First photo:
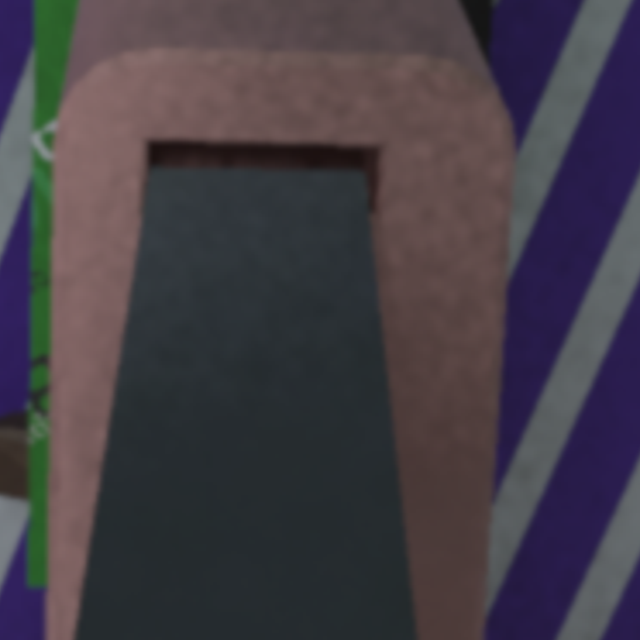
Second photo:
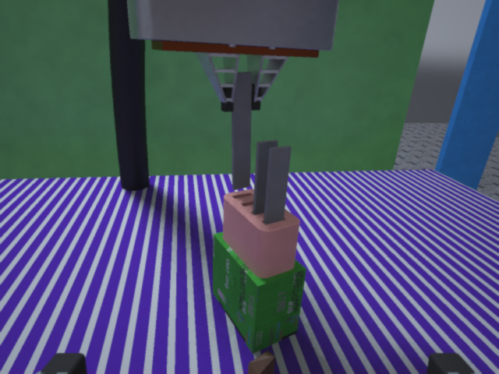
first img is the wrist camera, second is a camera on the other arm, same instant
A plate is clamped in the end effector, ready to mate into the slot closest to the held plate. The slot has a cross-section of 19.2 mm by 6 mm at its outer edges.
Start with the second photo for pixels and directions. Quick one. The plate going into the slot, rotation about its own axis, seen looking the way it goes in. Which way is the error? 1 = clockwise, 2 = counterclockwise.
2
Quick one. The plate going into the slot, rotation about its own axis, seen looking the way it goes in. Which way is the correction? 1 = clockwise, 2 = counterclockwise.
1
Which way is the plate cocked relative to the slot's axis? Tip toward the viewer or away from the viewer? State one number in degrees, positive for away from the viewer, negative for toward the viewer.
1.3
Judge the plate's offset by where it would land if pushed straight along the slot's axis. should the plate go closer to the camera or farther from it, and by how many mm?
closer to the camera, 1.4 mm
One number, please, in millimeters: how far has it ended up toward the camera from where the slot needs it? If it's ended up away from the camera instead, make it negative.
-1.4 mm
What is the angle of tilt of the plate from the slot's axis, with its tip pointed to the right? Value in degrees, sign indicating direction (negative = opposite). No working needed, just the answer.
2.2
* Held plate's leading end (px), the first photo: (257, 189)
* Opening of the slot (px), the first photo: (262, 179)
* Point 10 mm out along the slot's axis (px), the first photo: (266, 231)
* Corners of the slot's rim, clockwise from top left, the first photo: (146, 142), (380, 148), (377, 216), (144, 210)
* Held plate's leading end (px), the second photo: (241, 187)
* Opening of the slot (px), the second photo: (242, 195)
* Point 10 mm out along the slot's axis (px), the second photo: (243, 185)
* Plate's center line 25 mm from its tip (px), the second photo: (241, 161)
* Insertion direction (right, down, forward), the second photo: [-0.05, 0.92, 0.40]
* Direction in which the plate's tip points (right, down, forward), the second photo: [-0.01, 0.91, 0.42]
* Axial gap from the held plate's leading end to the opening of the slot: 6.8 mm
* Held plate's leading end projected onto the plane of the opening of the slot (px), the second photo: (241, 194)
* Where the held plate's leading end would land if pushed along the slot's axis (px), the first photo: (254, 155)
